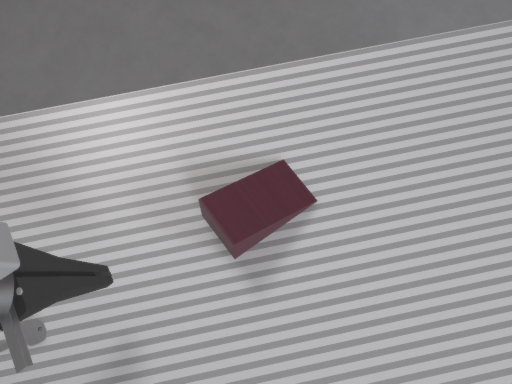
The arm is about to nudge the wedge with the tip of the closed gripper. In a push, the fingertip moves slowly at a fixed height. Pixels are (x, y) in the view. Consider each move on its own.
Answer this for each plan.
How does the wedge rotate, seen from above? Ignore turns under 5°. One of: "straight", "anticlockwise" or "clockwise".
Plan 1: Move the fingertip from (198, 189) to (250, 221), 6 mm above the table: anticlockwise
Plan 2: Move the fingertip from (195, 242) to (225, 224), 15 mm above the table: straight
